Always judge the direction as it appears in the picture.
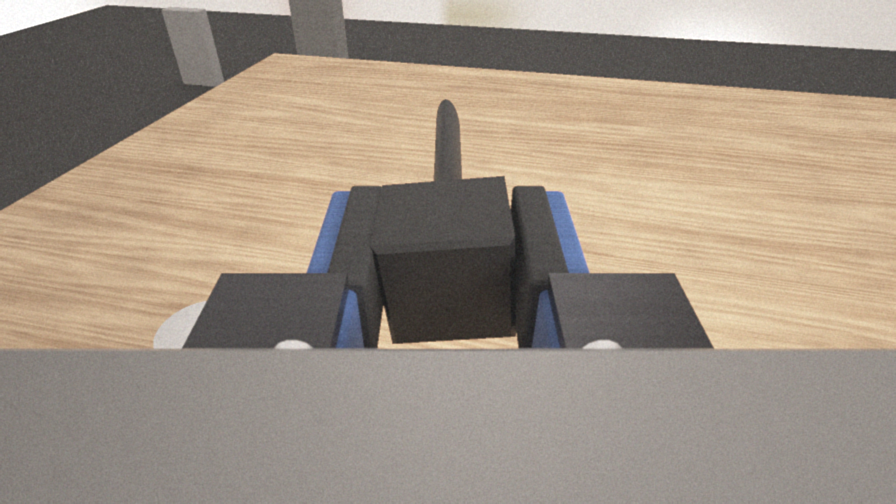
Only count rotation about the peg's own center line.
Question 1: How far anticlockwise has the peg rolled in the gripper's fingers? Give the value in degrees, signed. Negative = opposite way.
5
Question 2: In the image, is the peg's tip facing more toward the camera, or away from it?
away
